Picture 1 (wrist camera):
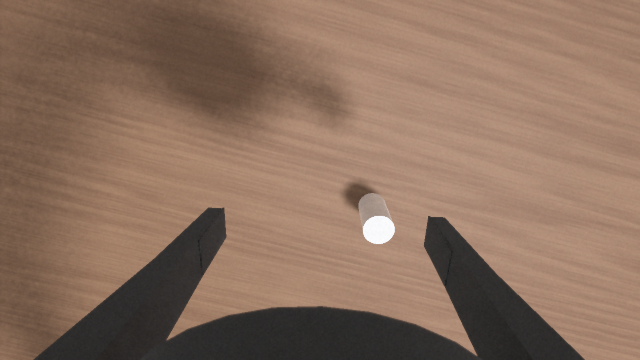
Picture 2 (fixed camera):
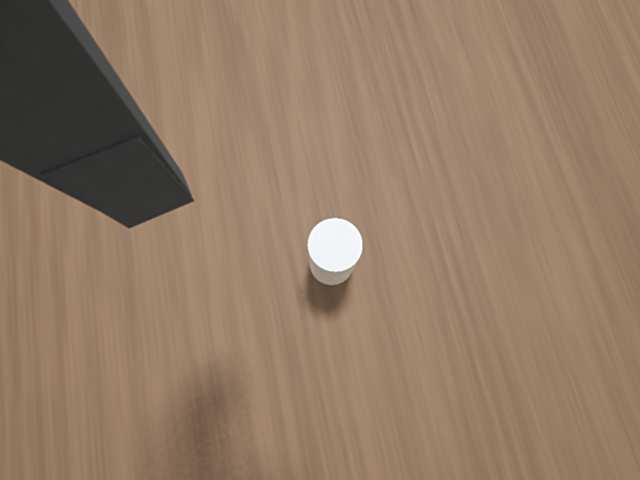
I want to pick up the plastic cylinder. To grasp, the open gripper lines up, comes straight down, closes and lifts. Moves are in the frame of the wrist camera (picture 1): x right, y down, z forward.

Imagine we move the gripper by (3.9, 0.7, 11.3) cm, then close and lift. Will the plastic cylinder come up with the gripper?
Yes

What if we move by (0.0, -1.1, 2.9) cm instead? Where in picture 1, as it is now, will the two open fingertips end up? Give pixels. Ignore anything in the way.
(240, 196) and (408, 202)

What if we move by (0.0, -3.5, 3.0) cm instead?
(241, 152) and (407, 158)

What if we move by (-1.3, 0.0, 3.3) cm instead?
(219, 214) and (382, 221)

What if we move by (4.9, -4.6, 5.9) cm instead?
(329, 139) and (473, 144)
